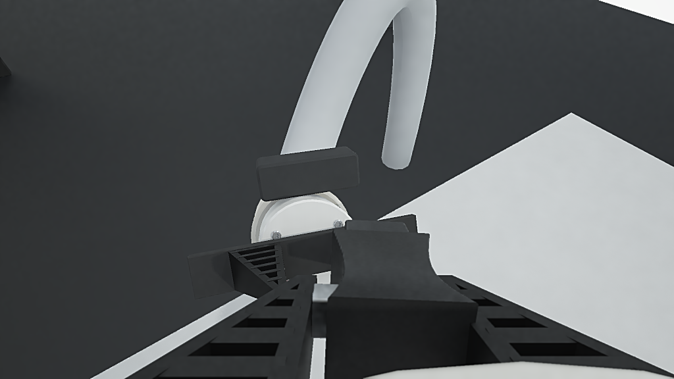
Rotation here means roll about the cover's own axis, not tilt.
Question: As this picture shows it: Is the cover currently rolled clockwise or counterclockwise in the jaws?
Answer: Clockwise

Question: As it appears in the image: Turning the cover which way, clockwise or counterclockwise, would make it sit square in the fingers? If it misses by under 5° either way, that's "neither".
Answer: neither

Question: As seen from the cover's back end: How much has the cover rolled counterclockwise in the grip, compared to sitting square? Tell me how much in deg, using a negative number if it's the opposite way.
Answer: -3
